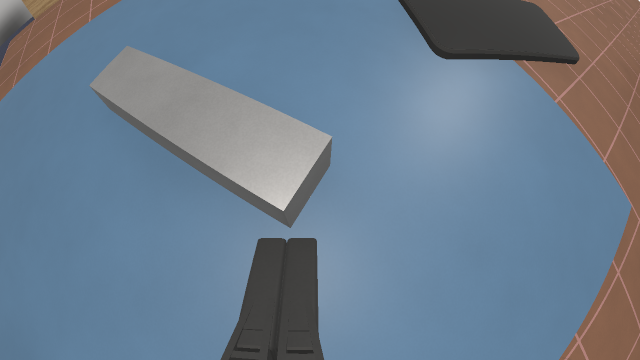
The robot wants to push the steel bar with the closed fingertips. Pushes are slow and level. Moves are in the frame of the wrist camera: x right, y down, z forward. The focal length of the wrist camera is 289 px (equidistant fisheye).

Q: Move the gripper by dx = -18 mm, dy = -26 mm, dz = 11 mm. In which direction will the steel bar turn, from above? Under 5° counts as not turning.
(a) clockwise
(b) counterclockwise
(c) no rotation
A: b
